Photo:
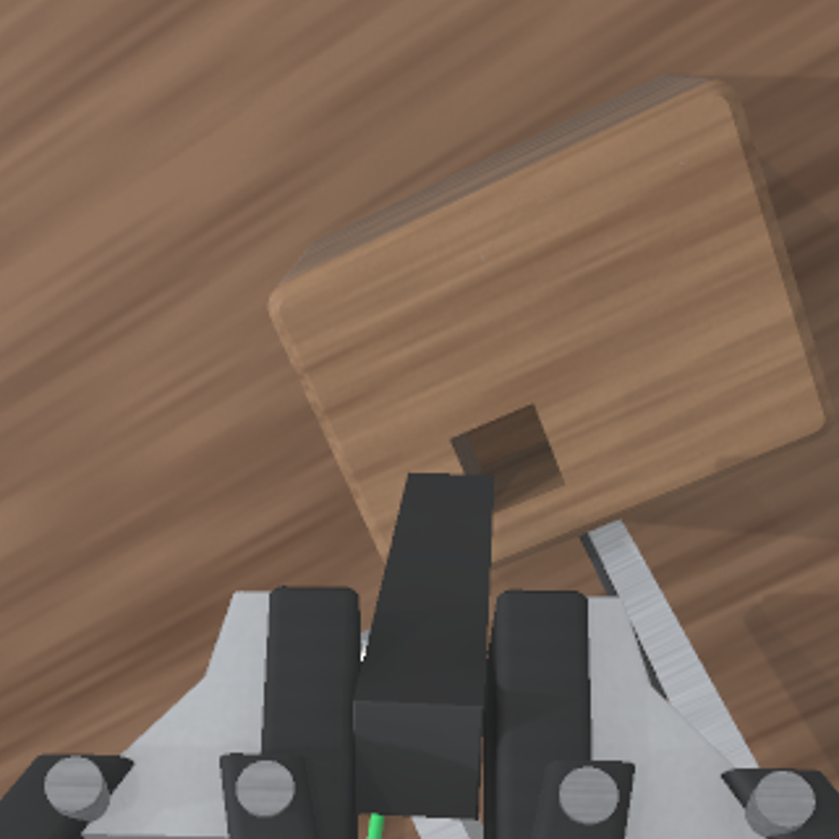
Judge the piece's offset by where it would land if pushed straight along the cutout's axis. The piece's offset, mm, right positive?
-8 mm
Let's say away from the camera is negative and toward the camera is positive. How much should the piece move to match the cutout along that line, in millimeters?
+1 mm
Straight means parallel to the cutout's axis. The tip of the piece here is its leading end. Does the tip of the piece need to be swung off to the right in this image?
No.
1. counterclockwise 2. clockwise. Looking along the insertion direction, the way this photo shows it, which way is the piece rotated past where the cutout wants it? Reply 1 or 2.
2
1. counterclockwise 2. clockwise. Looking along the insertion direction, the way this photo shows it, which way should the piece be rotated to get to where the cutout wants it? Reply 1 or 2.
1
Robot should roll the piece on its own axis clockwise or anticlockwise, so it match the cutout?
anticlockwise
